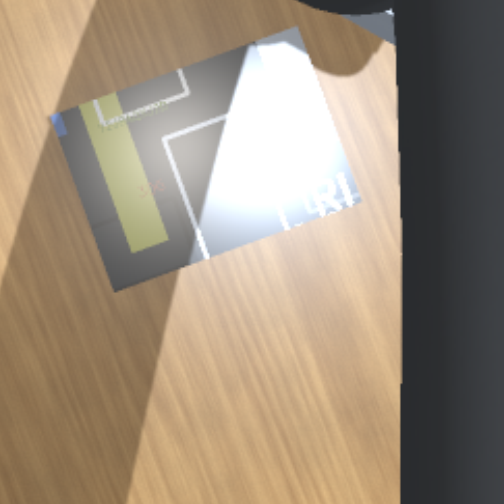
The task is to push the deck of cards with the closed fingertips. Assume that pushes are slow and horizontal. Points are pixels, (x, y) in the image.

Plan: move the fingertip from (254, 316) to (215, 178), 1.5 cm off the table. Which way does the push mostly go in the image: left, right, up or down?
up

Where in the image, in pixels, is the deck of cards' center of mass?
(205, 158)

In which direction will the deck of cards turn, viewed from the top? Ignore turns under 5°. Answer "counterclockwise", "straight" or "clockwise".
straight
